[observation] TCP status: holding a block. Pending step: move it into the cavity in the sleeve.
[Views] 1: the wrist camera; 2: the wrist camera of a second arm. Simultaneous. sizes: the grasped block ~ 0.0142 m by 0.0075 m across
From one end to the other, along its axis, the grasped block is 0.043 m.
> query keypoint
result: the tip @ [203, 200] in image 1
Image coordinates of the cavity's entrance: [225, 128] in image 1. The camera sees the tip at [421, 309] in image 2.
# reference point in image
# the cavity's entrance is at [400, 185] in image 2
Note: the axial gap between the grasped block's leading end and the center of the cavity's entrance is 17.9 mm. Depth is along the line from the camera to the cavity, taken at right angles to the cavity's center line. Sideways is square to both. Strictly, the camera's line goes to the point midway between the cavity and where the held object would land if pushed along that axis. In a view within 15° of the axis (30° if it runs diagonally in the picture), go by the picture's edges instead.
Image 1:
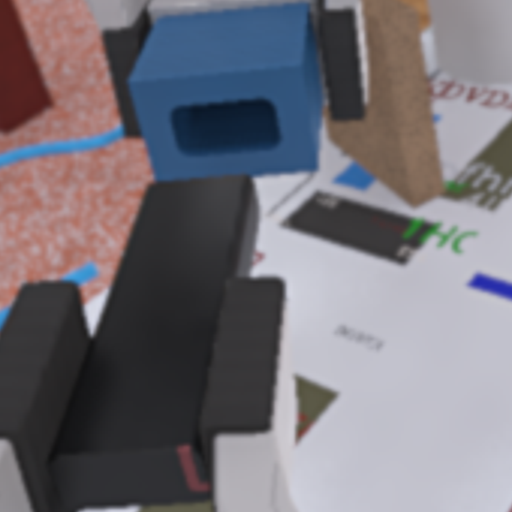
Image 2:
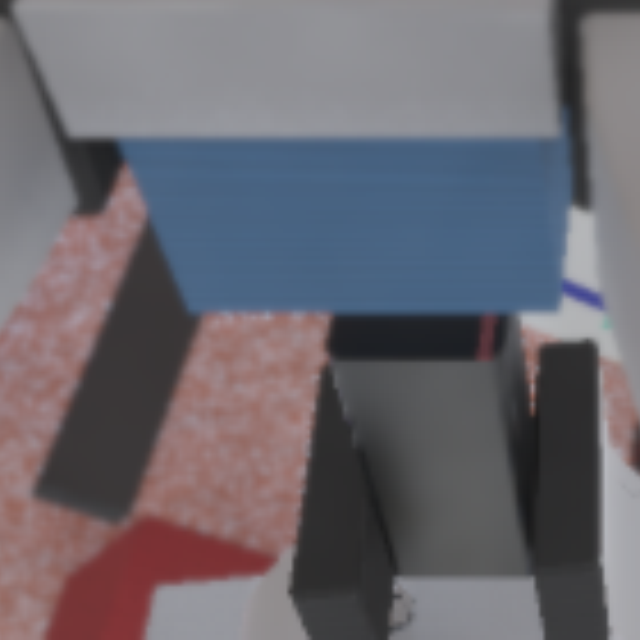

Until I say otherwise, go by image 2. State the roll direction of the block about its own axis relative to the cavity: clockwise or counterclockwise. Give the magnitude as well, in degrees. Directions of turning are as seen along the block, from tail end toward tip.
0°
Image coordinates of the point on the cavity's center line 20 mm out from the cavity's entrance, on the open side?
[431, 323]
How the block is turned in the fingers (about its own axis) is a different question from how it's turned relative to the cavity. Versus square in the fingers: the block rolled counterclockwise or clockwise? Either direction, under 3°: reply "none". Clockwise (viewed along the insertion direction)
Counterclockwise
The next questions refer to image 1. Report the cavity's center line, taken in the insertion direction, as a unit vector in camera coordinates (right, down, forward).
[0.00, -0.51, 0.86]
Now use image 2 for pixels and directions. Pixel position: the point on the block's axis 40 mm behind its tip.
[467, 520]
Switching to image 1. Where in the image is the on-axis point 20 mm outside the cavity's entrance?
[206, 209]
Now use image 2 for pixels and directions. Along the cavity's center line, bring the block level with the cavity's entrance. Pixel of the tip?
[392, 184]
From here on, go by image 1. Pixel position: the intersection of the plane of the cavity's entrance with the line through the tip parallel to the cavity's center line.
[221, 129]
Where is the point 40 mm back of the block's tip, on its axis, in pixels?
[138, 454]
